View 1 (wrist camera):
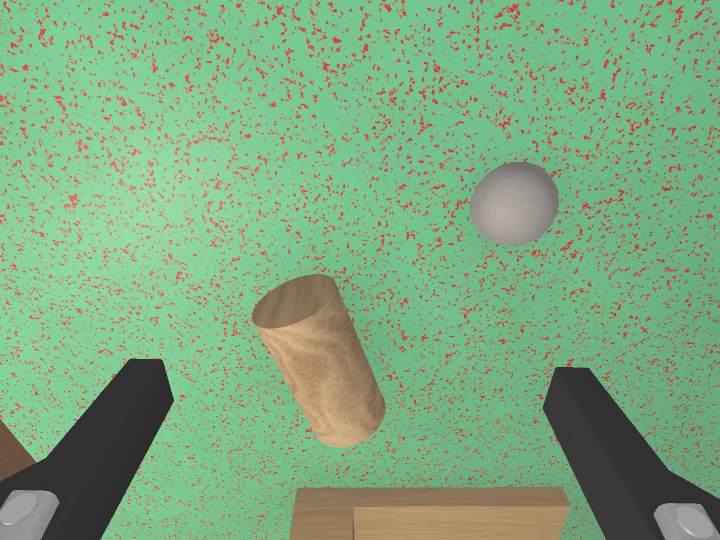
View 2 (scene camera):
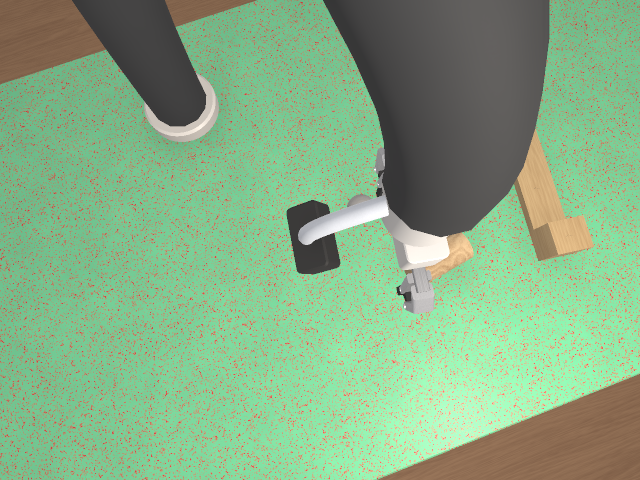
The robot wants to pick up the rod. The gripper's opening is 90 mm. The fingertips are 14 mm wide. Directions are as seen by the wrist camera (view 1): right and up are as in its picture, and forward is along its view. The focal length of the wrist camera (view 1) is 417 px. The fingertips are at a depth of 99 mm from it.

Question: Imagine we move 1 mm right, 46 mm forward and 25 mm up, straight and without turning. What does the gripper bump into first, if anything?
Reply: Nothing

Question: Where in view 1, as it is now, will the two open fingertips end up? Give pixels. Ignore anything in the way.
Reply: [230, 272] and [490, 277]

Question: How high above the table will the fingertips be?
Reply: 41 mm
